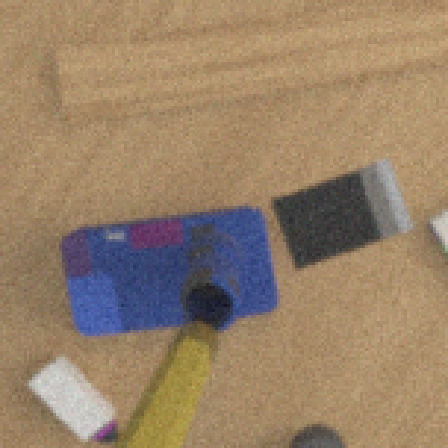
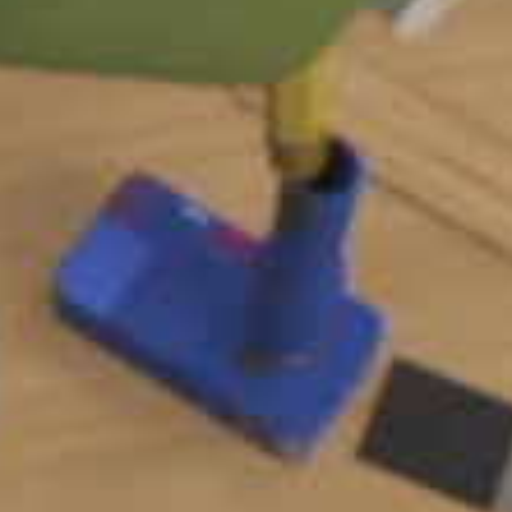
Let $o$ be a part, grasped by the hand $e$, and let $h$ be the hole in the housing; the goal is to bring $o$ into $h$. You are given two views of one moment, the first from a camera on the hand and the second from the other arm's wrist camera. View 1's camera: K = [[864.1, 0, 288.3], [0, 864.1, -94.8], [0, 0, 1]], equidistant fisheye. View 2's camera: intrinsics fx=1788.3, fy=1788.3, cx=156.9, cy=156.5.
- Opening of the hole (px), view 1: (208,306)
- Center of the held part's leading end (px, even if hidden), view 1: (197,341)
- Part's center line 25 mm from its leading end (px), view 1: (178,381)
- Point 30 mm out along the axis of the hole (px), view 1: (203,339)
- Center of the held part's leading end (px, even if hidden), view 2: (295,158)
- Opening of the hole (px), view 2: (323,167)
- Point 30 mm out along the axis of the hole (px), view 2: (347,69)
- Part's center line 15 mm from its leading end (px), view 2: (294,108)
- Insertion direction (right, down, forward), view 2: [-0.03, 0.47, 0.88]
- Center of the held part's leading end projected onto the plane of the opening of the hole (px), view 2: (290,182)
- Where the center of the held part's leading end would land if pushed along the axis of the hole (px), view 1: (199,332)
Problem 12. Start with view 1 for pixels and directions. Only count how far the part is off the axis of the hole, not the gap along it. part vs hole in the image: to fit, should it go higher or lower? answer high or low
high
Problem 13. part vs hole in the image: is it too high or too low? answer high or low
low
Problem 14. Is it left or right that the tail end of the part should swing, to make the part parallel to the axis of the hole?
Right
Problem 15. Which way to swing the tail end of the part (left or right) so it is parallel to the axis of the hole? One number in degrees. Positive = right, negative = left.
5.4
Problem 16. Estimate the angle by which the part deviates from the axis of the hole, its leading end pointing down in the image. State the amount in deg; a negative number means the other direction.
-3.4
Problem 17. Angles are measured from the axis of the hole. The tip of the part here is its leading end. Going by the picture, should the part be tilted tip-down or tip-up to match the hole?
tip-down
